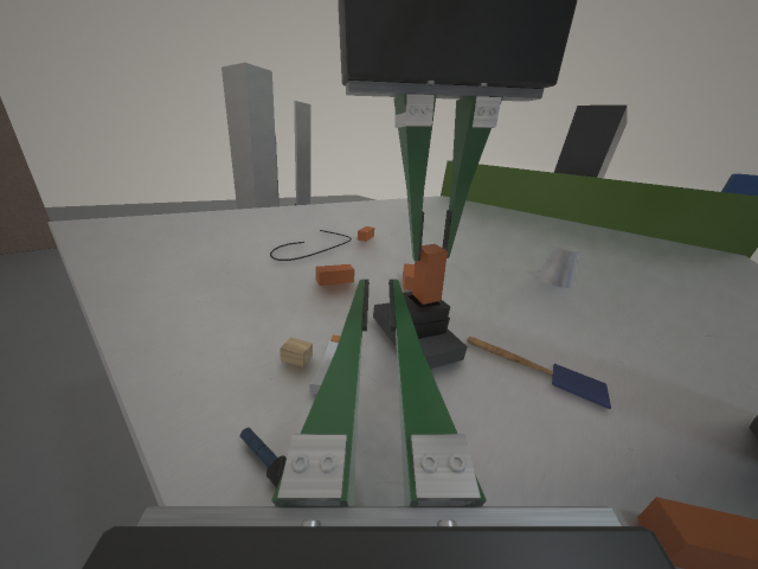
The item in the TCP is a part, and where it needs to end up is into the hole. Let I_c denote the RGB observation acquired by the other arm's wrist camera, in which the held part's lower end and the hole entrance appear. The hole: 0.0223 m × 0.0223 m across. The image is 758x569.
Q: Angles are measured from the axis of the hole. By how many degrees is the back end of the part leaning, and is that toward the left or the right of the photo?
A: 5.1°, toward the left.
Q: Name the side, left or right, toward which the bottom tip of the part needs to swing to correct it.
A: left
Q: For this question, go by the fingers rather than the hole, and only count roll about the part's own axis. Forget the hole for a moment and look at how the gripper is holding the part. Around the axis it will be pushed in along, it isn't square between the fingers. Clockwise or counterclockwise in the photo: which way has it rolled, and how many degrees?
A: counterclockwise, 9.9 degrees
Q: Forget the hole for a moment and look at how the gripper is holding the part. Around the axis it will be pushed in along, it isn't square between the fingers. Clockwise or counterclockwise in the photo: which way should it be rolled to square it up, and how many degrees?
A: clockwise, 9.9 degrees
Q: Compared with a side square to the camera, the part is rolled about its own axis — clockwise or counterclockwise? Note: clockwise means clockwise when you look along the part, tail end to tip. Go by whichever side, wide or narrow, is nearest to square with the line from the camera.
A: counterclockwise
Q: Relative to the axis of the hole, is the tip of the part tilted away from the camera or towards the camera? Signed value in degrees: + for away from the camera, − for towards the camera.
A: 3.9
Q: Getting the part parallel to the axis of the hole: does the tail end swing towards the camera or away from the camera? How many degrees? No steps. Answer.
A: away, 3.9°
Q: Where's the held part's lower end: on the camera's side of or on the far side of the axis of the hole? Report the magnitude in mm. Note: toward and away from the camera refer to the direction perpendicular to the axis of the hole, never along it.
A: Hard to tell from this view: somewhere between 4 mm to the camera's side and 6 mm to the far side. I'd look again from closer, or from another side.
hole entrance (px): x=423, y=300
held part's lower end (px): x=426, y=297
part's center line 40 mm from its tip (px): x=430, y=256
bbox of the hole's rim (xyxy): [407, 293, 441, 307]
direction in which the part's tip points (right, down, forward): [0.00, 0.88, 0.47]
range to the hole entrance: 25.4 cm
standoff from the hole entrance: 3 mm
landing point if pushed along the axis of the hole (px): x=426, y=300
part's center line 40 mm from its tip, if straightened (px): x=435, y=255
